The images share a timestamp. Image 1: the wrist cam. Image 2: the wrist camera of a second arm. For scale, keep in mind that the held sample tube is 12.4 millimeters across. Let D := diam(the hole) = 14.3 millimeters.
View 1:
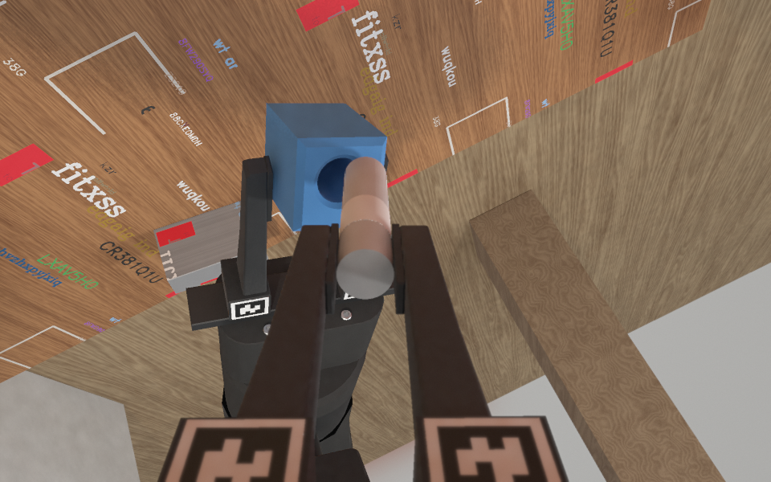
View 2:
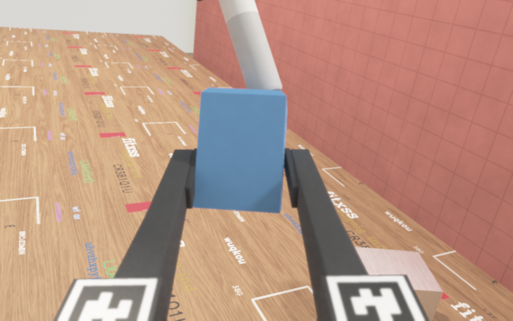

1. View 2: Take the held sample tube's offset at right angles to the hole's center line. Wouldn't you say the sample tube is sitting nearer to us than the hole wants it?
No

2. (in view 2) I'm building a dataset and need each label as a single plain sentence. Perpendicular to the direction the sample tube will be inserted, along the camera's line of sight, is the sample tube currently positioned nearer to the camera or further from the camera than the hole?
It is positioned further from the camera.
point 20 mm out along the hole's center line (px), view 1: (366, 209)
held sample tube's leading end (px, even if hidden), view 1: (365, 175)

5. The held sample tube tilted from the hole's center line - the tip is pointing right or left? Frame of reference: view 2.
right

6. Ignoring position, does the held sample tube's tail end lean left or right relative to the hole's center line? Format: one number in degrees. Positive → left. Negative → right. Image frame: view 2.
21
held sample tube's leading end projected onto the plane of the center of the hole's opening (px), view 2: (266, 100)
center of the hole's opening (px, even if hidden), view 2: (248, 98)

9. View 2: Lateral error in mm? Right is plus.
6.6 mm

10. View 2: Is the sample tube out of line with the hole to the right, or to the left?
right
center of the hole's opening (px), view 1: (341, 182)

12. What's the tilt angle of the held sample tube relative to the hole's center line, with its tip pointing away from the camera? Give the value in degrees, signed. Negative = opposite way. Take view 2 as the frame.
-1
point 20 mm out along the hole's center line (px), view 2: (251, 43)
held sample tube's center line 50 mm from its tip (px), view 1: (365, 255)
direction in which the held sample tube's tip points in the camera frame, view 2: [0.30, 0.95, -0.07]
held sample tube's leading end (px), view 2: (266, 94)
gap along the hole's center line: 2.2 mm
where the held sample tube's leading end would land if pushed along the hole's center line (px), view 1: (362, 172)
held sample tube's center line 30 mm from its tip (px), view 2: (242, 18)
